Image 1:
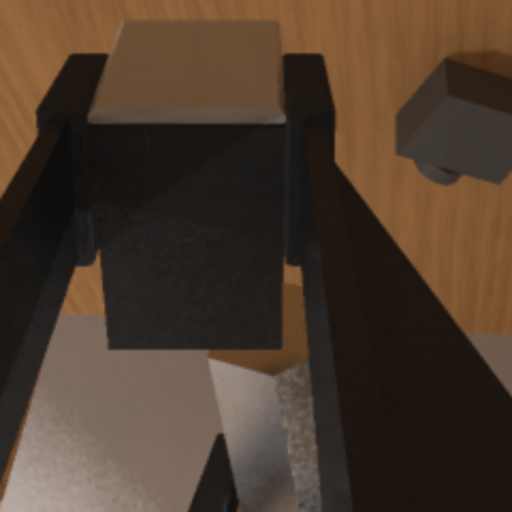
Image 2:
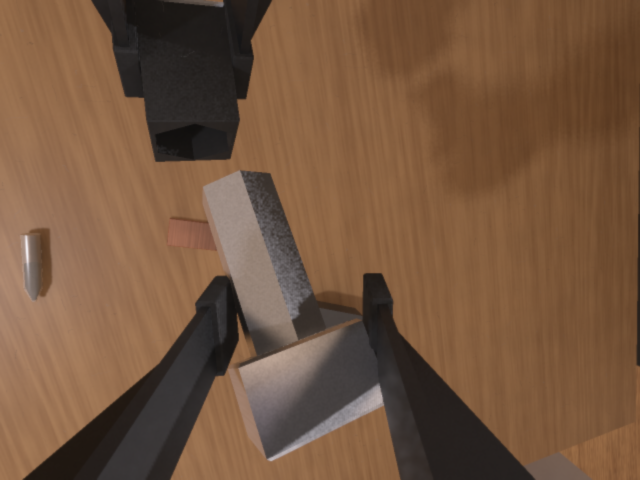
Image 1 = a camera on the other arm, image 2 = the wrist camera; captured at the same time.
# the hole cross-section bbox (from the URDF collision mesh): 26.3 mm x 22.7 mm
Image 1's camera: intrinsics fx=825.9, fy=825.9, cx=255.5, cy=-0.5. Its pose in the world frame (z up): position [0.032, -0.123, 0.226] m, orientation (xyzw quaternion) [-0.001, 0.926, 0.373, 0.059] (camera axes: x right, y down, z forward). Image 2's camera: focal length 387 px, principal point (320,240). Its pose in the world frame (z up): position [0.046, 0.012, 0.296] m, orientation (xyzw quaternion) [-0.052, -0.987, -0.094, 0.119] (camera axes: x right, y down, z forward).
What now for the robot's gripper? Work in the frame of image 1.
Tilt the held peg's tail end 9 degrees left and 7 degrees to the far side, pivoting on its tip. Move the held peg 12.0 mm left and 5.0 mm to the near side. Then push it straight in.
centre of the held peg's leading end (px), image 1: (272,323)
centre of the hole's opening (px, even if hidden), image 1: (201,282)
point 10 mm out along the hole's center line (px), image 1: (202,329)
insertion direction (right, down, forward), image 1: [0.00, -0.92, -0.39]
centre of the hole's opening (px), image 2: (194,143)
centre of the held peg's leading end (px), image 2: (235,188)
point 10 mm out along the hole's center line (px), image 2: (198,173)
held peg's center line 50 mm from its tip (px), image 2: (284,331)
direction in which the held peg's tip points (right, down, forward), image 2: [-0.34, -0.92, 0.20]
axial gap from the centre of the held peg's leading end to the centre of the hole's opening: 13.9 mm
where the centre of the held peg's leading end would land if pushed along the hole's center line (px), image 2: (230,149)
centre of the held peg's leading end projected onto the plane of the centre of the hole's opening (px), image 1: (273,260)
